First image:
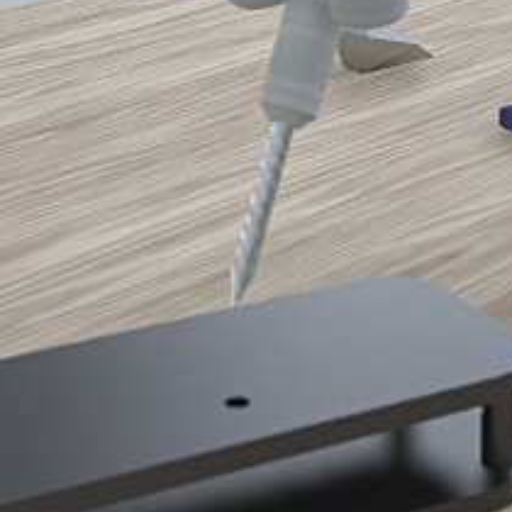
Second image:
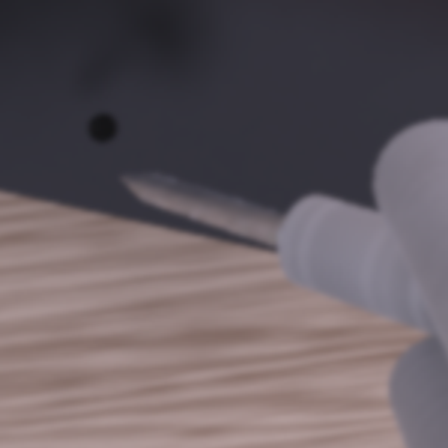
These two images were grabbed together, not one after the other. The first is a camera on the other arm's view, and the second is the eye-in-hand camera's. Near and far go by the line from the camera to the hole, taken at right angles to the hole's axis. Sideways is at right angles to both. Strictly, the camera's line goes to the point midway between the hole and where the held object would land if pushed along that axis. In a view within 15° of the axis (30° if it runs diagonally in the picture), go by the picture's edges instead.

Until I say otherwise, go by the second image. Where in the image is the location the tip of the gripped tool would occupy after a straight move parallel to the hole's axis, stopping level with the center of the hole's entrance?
(99, 131)

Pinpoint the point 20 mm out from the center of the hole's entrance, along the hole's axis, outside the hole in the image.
(138, 197)

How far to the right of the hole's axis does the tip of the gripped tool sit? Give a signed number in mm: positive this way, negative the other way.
-1

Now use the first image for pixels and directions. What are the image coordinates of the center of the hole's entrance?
(237, 402)

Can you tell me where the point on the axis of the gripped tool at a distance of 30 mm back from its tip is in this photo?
(296, 78)

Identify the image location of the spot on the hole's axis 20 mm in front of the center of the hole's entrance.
(232, 258)

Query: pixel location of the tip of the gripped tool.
(233, 305)

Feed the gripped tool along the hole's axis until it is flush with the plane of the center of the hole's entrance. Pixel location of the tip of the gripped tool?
(236, 404)

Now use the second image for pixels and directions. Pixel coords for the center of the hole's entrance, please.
(102, 127)

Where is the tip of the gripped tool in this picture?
(122, 177)

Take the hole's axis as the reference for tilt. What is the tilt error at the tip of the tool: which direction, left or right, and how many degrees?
Left, 28.1°

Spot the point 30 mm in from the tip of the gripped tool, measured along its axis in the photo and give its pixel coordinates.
(347, 252)

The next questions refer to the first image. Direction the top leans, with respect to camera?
Away from the camera.

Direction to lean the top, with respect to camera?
Toward the camera.
